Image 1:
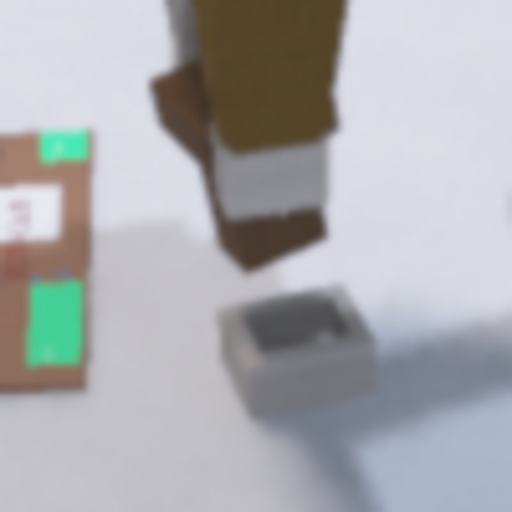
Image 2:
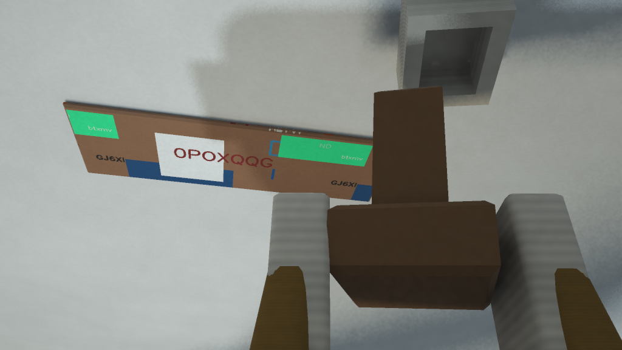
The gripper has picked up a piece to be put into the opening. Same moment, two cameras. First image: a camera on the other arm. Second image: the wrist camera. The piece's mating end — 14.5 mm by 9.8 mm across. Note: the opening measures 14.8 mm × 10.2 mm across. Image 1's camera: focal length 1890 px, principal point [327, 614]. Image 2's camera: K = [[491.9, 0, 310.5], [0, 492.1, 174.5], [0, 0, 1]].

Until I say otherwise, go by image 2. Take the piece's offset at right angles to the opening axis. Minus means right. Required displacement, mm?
-8 mm

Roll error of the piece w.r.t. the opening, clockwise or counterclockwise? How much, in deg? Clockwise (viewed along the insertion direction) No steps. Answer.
Counterclockwise, 9.1°

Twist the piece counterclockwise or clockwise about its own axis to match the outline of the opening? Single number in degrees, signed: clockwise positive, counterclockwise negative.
9.1

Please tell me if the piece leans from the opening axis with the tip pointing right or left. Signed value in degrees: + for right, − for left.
5.6

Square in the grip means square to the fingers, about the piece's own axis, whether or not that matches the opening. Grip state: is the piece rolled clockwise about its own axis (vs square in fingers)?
No

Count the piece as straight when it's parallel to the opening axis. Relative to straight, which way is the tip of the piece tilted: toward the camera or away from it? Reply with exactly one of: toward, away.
toward

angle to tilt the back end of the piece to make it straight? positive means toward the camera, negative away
+7.4°
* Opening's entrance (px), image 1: [296, 324]
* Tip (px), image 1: [274, 245]
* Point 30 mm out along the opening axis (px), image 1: [293, 154]
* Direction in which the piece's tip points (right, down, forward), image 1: [0.16, 0.70, 0.70]
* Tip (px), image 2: [411, 113]
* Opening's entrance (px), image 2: [452, 64]
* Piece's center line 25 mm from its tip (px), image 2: [414, 267]
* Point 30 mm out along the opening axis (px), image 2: [485, 221]
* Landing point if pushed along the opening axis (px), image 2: [405, 71]
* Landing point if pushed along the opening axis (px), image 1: [276, 297]
